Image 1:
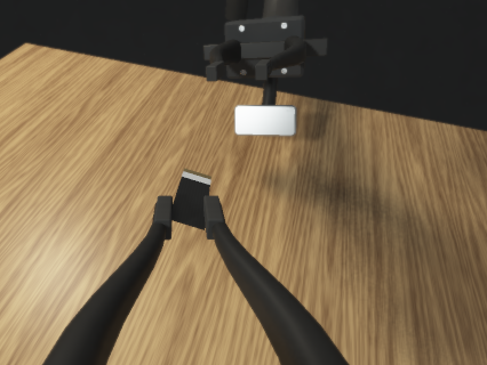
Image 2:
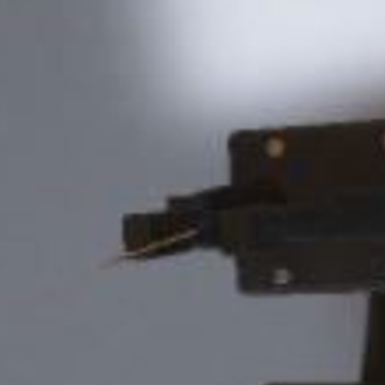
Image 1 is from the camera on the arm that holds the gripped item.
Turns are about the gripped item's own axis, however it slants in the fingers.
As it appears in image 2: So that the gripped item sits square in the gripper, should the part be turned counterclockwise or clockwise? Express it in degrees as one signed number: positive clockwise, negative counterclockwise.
15.3
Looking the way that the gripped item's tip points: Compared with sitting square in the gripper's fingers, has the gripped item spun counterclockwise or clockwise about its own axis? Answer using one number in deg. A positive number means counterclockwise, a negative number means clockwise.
-15.3
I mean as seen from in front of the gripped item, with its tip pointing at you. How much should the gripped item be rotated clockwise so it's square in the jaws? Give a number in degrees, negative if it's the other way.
15.3
